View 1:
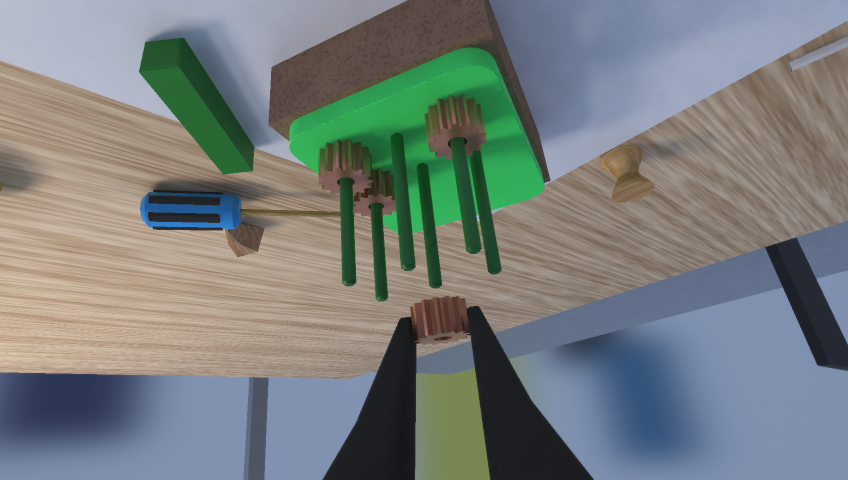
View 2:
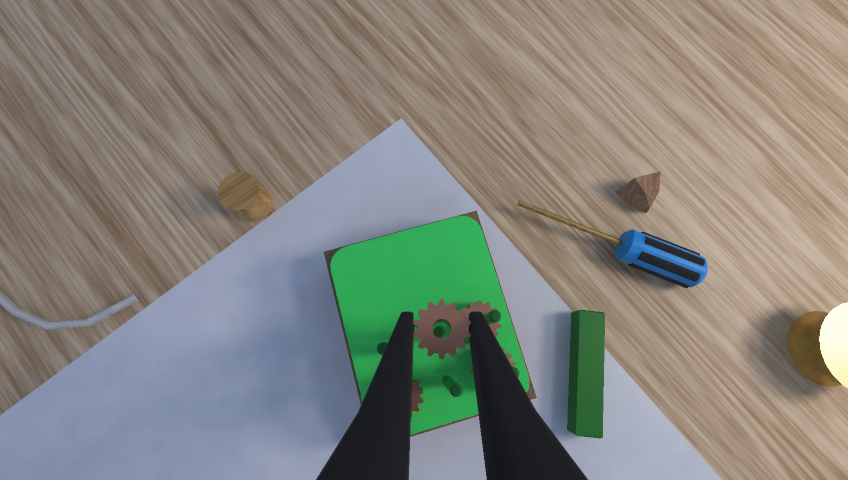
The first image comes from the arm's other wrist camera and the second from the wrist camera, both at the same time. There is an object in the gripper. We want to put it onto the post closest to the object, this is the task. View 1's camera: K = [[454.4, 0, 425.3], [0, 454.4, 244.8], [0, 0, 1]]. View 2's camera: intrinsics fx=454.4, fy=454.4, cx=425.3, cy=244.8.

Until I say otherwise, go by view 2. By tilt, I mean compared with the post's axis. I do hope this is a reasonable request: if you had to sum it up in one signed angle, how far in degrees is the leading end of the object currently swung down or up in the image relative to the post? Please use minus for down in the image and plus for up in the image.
-2°

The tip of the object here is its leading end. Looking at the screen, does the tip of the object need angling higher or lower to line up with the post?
Higher
